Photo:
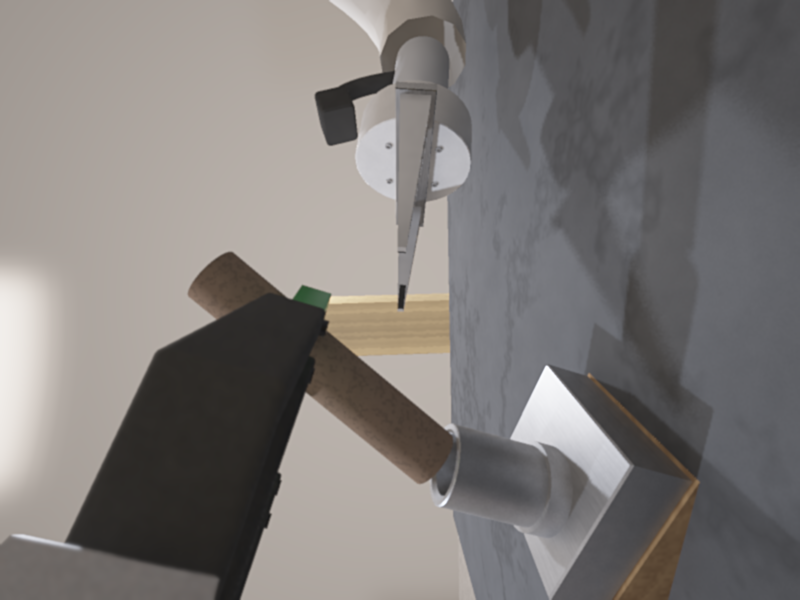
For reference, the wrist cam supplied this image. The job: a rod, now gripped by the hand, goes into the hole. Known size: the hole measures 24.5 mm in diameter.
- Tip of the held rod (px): [433, 457]
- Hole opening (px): [443, 463]
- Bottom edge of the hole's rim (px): [437, 494]
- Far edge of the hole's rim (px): [434, 460]
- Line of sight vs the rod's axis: 68.3°
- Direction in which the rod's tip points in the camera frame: [0.76, 0.65, 0.07]
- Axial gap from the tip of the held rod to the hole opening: 4.9 mm
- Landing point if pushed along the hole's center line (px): [444, 460]
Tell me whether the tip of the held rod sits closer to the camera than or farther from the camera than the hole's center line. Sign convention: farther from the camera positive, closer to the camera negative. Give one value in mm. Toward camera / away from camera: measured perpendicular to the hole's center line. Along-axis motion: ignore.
-1.0
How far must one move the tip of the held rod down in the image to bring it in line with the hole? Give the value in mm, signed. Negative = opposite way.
1.0
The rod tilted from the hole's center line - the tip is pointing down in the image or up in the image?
Down
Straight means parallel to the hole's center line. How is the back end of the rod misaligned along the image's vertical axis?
Tilted up
